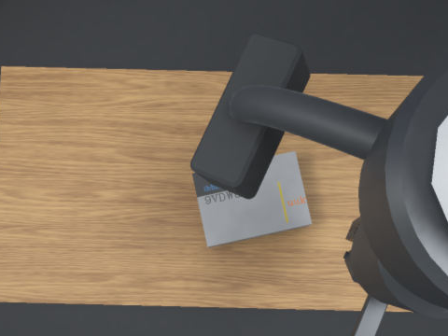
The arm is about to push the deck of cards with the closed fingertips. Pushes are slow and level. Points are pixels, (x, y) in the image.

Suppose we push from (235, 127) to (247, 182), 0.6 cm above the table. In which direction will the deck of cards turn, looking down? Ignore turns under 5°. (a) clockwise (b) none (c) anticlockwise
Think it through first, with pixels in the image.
In the image, it goes mostly down.
The center of mass is at (252, 199).
The push's line passes through the center of mass.
Pushing down, through the center of mass, slides it with almost no turn.
Answer: b
